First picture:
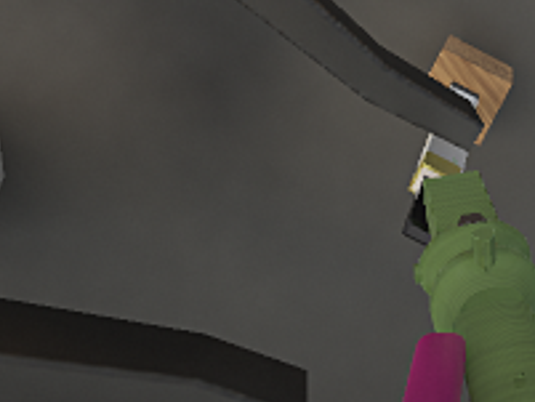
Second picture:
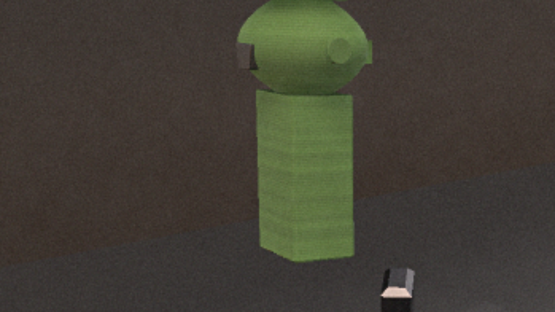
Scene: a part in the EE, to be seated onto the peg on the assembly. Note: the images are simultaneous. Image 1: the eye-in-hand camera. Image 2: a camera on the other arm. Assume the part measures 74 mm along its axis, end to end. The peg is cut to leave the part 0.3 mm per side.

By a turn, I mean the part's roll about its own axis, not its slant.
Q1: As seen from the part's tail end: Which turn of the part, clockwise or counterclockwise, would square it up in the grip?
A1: clockwise
